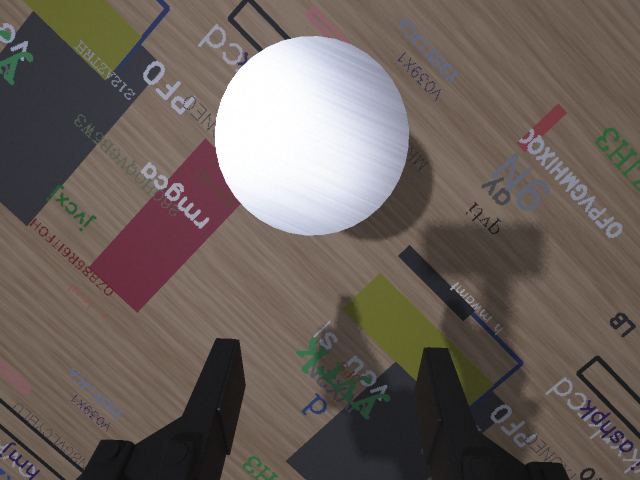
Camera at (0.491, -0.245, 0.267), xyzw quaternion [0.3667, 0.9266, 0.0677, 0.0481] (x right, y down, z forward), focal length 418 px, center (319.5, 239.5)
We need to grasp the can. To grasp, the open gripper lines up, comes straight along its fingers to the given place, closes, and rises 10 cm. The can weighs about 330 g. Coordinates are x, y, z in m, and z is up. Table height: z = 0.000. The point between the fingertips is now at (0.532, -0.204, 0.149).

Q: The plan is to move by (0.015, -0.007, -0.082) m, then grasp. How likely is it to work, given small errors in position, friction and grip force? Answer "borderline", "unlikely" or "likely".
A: unlikely

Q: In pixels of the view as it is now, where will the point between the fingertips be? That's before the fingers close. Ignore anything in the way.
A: (299, 300)

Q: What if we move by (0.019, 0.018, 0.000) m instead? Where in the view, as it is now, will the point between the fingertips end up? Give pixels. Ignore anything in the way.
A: (325, 445)

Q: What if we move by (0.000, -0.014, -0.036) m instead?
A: (307, 298)

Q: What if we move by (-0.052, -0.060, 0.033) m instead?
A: (310, 60)

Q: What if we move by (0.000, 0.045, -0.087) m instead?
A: (392, 349)

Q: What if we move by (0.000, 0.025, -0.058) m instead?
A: (370, 345)

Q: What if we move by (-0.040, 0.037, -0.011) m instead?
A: (500, 352)

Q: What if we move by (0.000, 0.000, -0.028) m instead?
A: (331, 332)
